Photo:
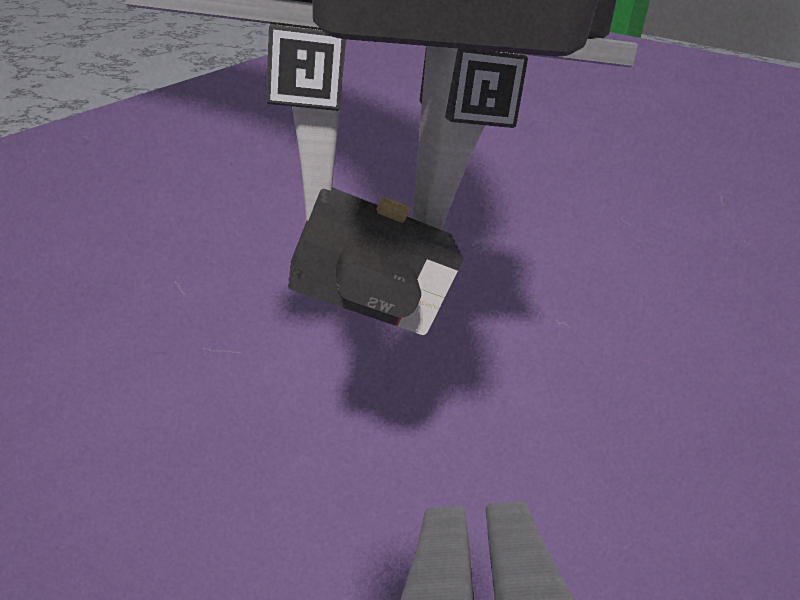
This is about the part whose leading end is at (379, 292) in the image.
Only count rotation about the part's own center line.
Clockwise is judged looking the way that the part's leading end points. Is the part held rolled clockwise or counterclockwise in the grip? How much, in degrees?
Counterclockwise, 16.6°

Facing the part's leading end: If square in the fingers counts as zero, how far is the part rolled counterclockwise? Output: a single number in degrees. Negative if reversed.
-16.6

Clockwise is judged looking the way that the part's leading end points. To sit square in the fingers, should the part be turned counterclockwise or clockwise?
Clockwise

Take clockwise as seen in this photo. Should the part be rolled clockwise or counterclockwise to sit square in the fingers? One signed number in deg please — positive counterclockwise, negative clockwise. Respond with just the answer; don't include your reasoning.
16.6
